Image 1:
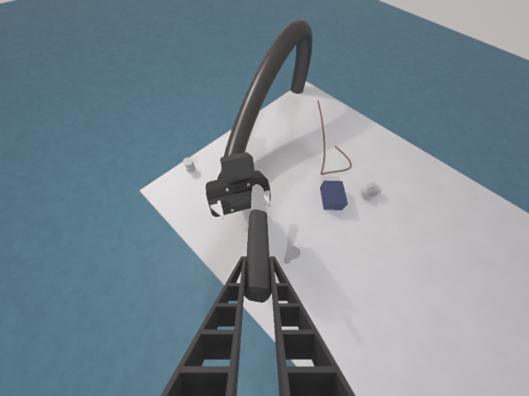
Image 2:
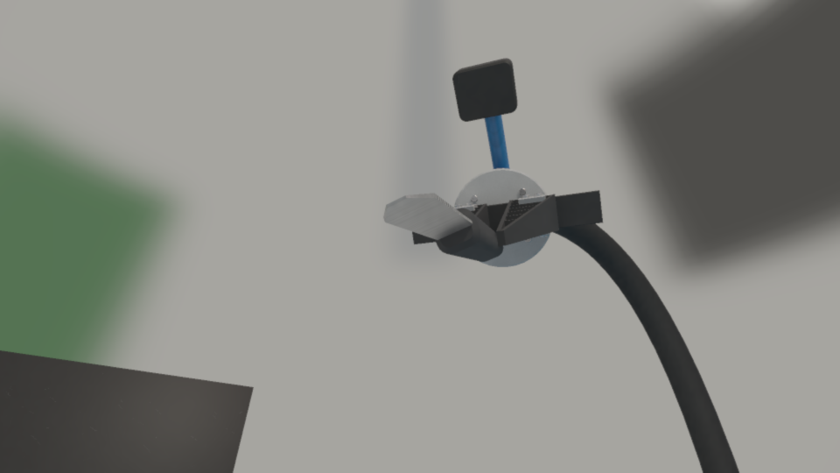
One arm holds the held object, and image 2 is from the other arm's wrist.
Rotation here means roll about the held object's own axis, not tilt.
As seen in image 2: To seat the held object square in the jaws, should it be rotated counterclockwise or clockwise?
clockwise

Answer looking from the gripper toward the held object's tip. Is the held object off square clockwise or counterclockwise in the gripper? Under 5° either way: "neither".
clockwise

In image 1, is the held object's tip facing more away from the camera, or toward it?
away
